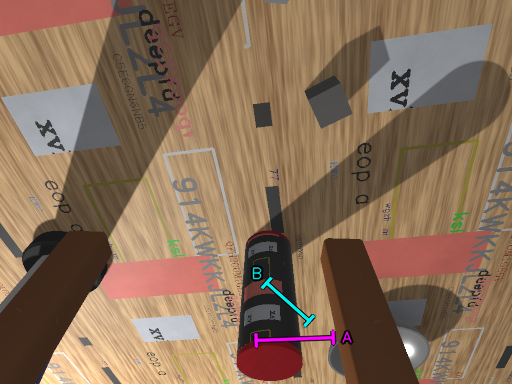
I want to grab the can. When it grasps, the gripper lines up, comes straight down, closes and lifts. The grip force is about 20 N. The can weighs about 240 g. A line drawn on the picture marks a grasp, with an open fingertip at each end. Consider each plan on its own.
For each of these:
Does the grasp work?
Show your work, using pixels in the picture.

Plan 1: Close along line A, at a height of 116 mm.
Open fingertips: (256, 340) and (333, 337)
Way in: a finger hits the can at (242, 363).
Answer: No

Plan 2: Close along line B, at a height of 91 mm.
Open fingertips: (266, 282) and (309, 320)
Way in: clear.
The fingers overlap it by 43 mm from their tips.
They only catch its edge, so the first finger pushes it aside.
Answer: No
